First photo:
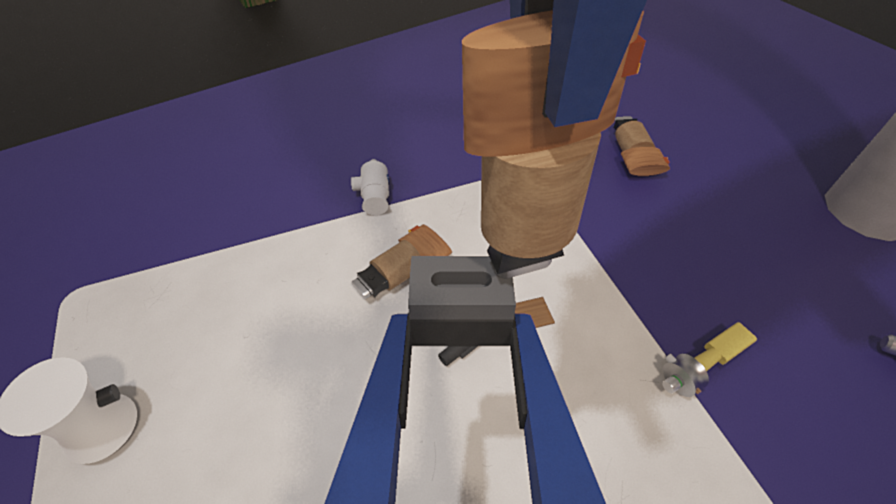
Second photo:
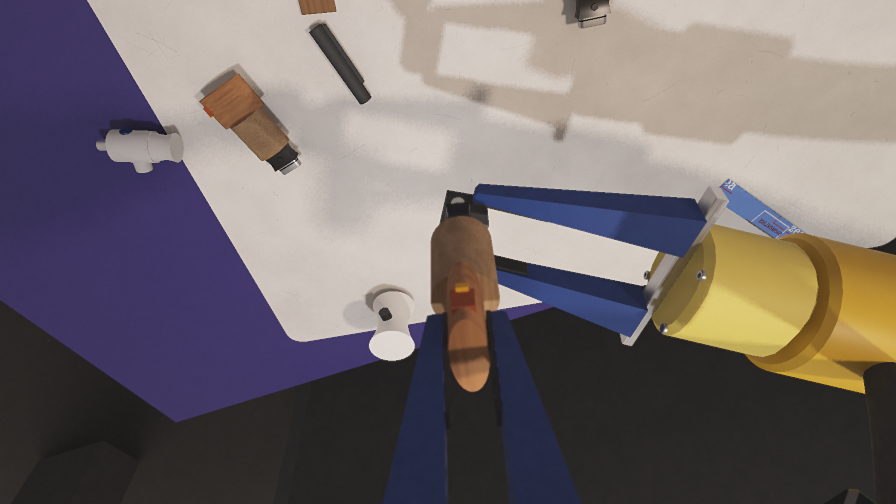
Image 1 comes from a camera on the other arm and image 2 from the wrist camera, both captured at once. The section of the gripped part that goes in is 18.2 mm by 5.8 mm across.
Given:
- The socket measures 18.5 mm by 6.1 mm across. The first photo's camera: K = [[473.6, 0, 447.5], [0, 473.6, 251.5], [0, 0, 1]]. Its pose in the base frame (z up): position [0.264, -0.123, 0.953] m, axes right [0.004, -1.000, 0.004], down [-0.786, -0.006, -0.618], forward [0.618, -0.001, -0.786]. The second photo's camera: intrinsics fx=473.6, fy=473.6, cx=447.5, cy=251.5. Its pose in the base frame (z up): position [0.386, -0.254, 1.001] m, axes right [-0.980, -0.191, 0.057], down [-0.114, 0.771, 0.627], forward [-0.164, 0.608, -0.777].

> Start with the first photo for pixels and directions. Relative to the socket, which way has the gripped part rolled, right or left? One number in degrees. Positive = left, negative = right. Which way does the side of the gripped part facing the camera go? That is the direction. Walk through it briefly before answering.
Across its tip, its midline runs from [497, 273] to [549, 259]
Matched to the socket, that would run from [495, 267] to [551, 265]
So it's rolled about 17° right
Final answer: -17

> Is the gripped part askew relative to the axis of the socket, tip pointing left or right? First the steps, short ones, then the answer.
Tip at [523, 266]
50 mm back along its center line: [541, 130]
If it were straight, that would be at [547, 124]
The difference has a component of 6.0 px left
At about 4.46 px/mm, that's 6.0 / 4.46 = 1.3 mm
Its tail end leans asin(1.3 / 50) = 1° that way, so its tip points right
Final answer: right

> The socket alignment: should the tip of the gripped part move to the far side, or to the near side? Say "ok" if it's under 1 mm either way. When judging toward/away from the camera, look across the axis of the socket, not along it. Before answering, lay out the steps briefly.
The first photo: tip at [523, 266], socket at [461, 279]
The second photo: tip at [459, 214], socket at [460, 249]
Let g be the gap along the axis, d the offset away from the first photo's camera, and s the offset to the right in the first photo
s ≈ 18.3 mm
In the first photo it looks 4.3 mm out along the axis: 0.63 g + 0.77 d - 0.08 s = 4.3
In the second photo it looks -15.0 mm out along the axis: 0.62 g - 0.27 d - 0.73 s = -15.0
Solving: g = 0.5 mm, d = 7.1 mm
Final answer: near side

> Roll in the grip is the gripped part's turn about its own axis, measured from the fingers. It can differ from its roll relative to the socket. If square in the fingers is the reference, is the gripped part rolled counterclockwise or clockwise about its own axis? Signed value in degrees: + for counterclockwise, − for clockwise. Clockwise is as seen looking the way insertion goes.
+3

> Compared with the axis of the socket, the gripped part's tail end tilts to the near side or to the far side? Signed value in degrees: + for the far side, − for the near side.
-3

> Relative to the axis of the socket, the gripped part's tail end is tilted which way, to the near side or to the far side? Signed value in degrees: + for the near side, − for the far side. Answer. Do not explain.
+3
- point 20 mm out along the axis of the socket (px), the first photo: [462, 232]
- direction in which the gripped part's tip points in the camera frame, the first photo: [0.04, 0.64, 0.77]
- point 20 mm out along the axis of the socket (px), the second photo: [460, 279]
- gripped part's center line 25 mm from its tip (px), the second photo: [461, 253]
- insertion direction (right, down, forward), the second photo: [0.01, -0.63, 0.78]
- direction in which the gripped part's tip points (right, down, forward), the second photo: [-0.02, -0.66, 0.75]
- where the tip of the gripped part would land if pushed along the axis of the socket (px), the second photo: [459, 213]
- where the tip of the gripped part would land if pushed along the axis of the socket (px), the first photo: [523, 267]
